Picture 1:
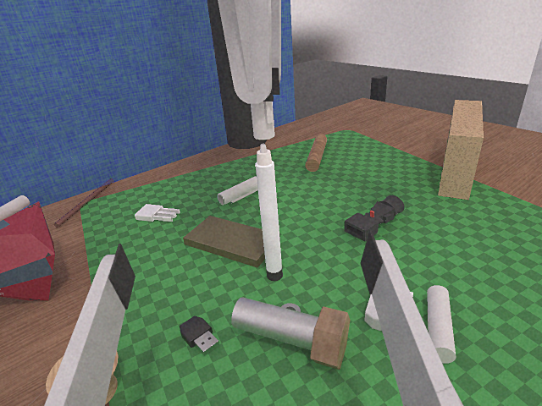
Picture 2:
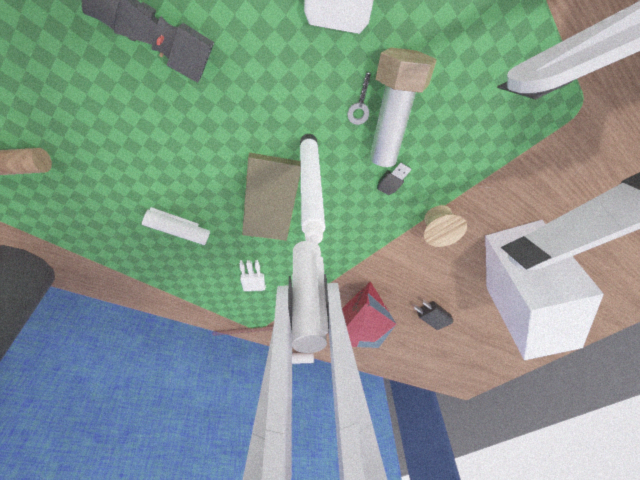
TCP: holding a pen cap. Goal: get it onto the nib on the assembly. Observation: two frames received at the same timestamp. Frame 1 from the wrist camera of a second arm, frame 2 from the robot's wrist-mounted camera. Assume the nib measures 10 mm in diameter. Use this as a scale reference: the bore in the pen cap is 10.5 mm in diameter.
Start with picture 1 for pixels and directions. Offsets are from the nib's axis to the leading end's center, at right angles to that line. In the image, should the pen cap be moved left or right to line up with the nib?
Left

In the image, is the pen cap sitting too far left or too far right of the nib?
Right

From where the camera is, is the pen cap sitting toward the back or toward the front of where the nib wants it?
back

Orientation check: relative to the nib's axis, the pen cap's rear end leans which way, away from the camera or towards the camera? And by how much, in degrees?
0°

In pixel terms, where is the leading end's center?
x=264, y=136

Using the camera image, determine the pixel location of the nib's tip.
x=262, y=144

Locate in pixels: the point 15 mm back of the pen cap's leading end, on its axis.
x=262, y=113

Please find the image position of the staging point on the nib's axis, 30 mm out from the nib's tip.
x=258, y=98

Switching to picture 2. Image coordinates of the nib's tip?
x=314, y=244

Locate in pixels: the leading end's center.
x=306, y=250

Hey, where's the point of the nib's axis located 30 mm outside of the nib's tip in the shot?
x=316, y=290

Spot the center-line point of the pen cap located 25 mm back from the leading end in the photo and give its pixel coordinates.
x=307, y=289

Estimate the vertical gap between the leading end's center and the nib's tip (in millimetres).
4.1

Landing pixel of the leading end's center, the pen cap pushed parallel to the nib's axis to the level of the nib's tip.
x=306, y=244

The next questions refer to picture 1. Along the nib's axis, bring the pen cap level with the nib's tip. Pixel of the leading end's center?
x=264, y=142
